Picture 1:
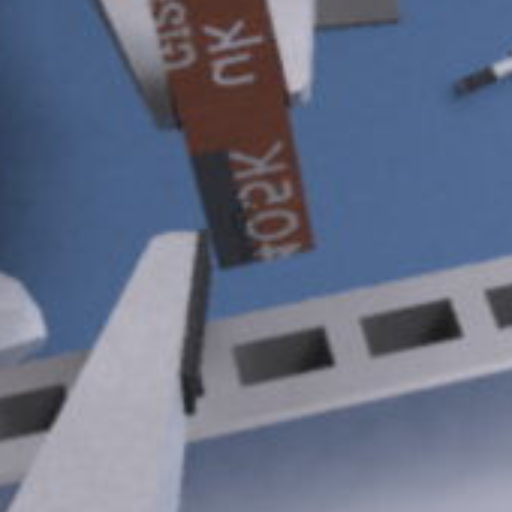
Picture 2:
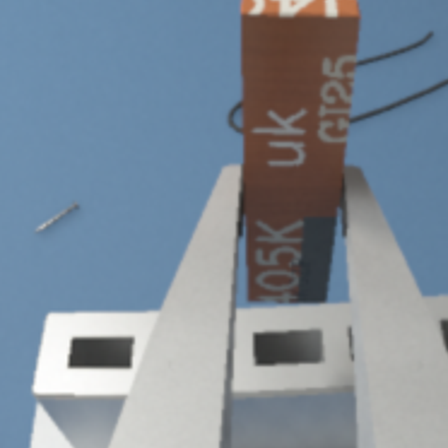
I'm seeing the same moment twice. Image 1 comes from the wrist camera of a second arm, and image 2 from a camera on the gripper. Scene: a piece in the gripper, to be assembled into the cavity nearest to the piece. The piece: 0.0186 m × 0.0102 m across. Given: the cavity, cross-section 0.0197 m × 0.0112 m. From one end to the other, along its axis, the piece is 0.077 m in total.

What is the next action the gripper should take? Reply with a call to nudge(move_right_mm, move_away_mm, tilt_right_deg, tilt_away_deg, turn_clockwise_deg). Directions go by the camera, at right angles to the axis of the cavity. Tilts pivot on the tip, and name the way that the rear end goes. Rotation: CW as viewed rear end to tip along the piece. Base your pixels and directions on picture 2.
nudge(-0.3, 1.8, -3, 0, -2)
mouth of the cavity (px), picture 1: [283, 356]
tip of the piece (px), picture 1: [263, 242]
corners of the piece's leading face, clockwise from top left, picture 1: [212, 234], [306, 213], [315, 250], [219, 272]
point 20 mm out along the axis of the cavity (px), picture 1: [273, 291]
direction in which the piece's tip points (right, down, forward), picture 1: [0.10, 0.67, 0.74]
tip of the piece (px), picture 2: [286, 286]
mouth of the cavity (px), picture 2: [288, 347]
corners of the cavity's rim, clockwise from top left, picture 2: [252, 332], [321, 328], [325, 362], [253, 366]
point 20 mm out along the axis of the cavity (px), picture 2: [286, 308]
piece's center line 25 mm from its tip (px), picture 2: [290, 217]
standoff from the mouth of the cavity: 32.1 mm
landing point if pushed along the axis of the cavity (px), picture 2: [289, 353]
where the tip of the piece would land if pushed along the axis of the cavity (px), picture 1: [280, 349]
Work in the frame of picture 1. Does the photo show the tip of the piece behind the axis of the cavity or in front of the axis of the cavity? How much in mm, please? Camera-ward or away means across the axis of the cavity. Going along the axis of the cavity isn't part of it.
1.8 mm behind
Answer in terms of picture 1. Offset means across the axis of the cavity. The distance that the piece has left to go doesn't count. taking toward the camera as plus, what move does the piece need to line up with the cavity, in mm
+1.8 mm
